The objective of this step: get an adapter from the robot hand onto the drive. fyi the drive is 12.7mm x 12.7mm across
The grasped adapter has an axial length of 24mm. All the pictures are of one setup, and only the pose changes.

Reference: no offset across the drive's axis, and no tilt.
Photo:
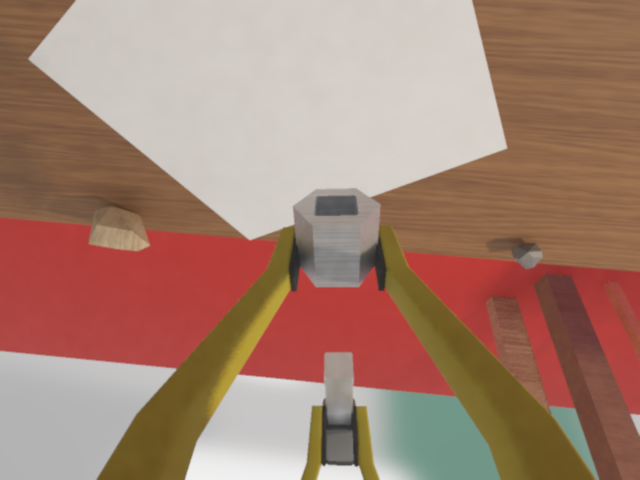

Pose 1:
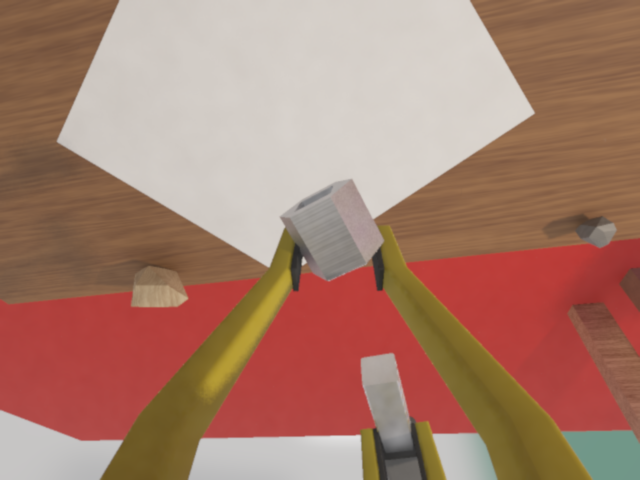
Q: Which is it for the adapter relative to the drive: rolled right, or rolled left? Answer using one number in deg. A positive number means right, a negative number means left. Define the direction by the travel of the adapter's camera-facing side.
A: 0
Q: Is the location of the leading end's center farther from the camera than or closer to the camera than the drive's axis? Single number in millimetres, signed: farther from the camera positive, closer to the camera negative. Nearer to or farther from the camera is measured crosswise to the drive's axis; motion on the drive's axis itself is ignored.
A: 11.8
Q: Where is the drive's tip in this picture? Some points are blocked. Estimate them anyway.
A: (378, 368)

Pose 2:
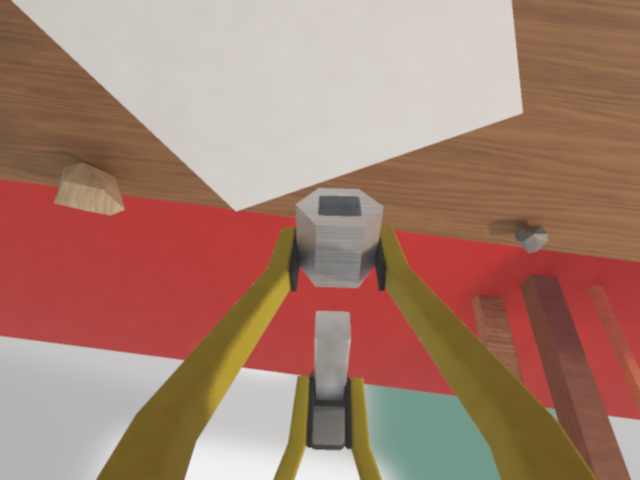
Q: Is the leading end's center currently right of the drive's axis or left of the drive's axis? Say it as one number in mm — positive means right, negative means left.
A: 0.1
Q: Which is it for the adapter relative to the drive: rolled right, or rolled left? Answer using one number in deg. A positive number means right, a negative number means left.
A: 0
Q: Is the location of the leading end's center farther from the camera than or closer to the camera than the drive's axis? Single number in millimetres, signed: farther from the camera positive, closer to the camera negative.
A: 9.2
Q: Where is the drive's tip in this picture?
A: (332, 324)

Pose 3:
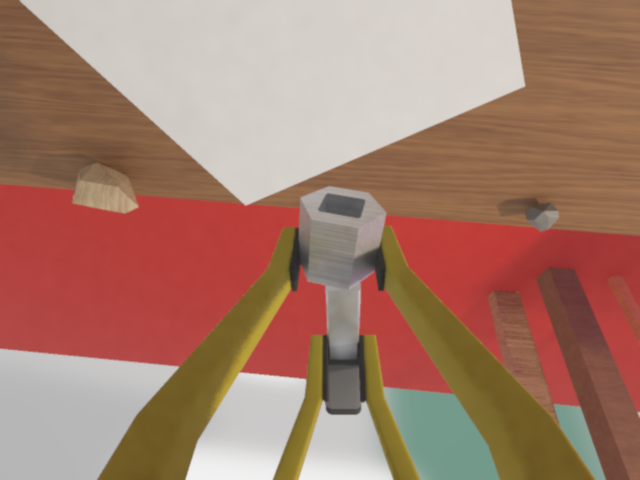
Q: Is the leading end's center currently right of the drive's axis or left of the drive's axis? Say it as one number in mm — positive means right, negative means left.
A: -2.6
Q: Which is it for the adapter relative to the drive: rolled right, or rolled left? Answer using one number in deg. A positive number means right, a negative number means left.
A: -12
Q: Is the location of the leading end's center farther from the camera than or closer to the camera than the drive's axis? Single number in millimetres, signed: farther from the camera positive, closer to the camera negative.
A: -3.3
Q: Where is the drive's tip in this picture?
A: (342, 278)

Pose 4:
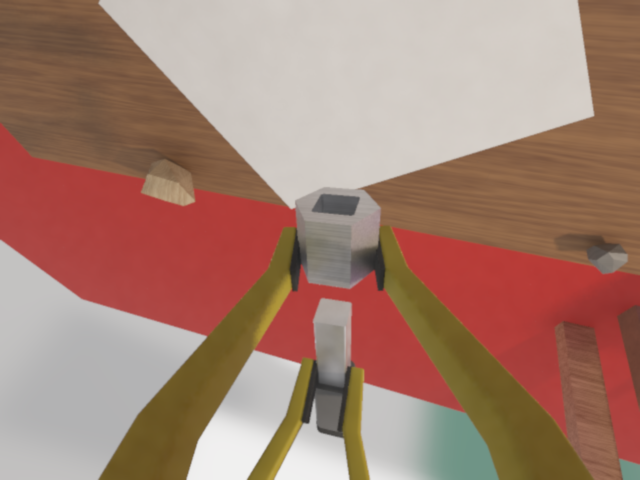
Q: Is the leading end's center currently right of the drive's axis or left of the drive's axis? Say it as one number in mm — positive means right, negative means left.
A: 1.8
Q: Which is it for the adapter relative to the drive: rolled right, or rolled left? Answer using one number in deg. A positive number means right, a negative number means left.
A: 0
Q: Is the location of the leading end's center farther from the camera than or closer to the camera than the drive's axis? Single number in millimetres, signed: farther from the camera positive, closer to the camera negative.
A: 0.3
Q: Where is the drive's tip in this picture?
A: (332, 311)

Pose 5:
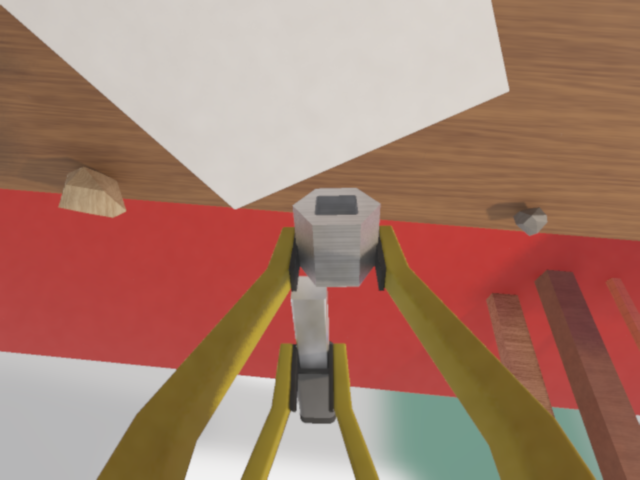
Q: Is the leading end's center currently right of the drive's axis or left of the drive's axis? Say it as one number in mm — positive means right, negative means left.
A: 10.4
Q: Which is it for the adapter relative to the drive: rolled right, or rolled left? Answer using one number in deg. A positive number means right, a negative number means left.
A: 0
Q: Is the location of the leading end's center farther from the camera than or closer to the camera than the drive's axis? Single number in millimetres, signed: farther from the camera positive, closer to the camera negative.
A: -0.7
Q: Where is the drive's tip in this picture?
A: (309, 287)

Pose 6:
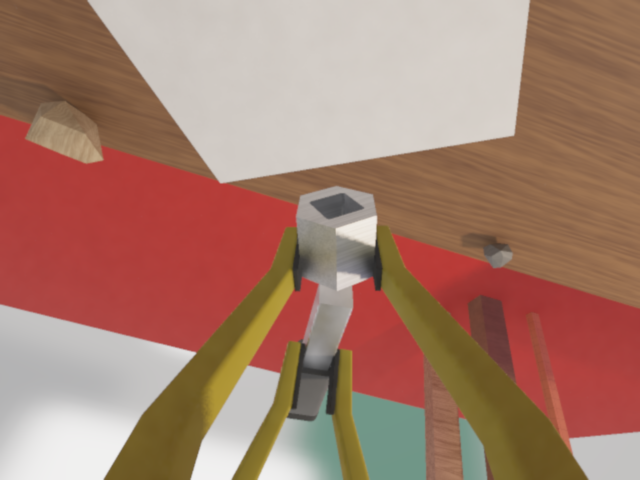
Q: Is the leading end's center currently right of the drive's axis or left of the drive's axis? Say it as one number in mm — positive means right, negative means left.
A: -2.8
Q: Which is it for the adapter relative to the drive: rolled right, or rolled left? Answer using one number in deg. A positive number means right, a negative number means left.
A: 29
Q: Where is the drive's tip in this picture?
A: (336, 293)

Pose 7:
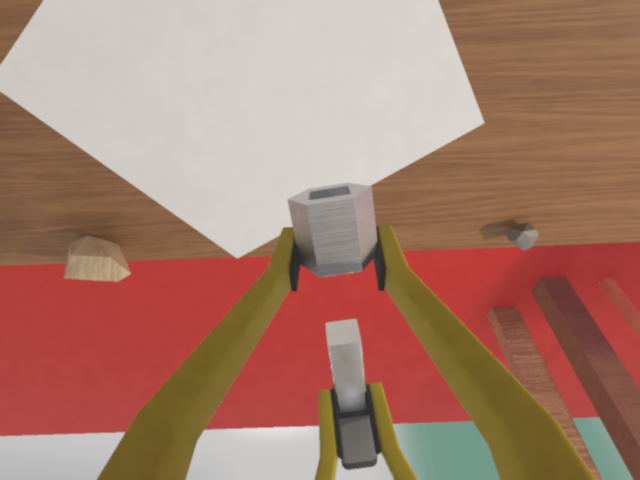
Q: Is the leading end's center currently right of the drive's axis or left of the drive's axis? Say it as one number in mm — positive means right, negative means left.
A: 1.9
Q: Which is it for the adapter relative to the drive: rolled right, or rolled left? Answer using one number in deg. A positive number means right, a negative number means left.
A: -2
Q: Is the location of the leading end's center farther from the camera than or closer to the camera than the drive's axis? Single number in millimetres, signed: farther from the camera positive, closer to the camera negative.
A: 0.6
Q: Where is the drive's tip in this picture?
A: (342, 331)
